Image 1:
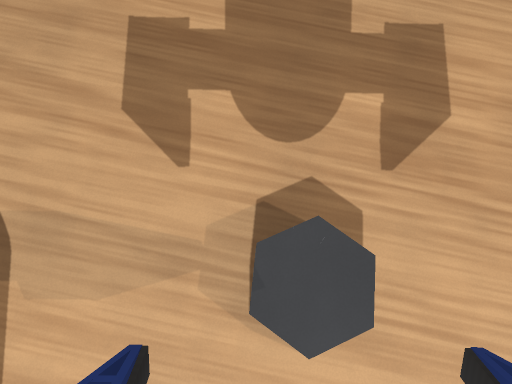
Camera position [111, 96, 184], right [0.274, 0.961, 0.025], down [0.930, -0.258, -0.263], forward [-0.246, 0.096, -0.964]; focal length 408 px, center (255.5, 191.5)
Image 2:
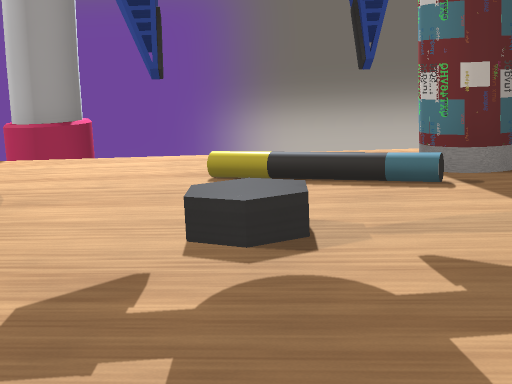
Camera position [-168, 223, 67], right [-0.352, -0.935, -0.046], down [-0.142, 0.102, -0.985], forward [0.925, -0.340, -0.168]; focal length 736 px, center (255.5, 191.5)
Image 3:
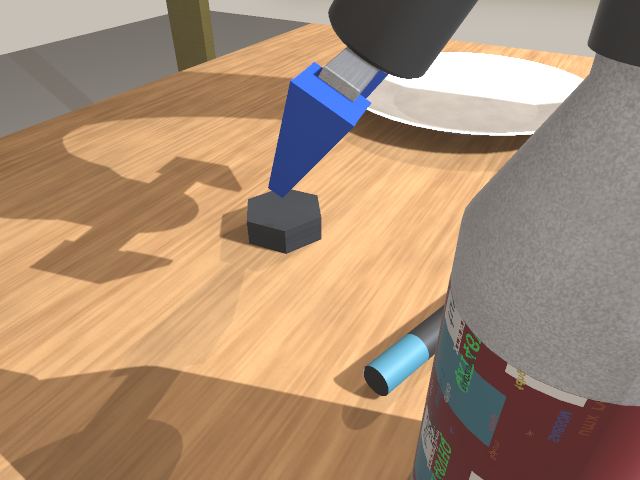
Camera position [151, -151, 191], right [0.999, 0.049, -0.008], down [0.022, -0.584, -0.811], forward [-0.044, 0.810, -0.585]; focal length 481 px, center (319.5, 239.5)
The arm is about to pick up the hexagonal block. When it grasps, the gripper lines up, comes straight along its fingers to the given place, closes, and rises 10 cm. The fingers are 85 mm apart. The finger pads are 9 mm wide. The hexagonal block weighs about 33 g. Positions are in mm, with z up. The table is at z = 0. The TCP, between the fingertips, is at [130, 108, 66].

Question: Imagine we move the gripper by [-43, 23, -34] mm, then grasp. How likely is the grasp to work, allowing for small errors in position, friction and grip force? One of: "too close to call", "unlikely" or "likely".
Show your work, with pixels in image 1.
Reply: Open fingertips: [205, 214] and [426, 217]
Their height above the table: 31 mm
Way in: clear.
Between the pads: nothing. They close 13 mm short of it.
Answer: unlikely

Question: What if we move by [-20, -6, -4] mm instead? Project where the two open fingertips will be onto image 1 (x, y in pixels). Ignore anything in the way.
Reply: [118, 292] and [409, 295]

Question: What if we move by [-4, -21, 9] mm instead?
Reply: [51, 375] and [396, 377]

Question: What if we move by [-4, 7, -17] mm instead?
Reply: [181, 331] and [449, 333]
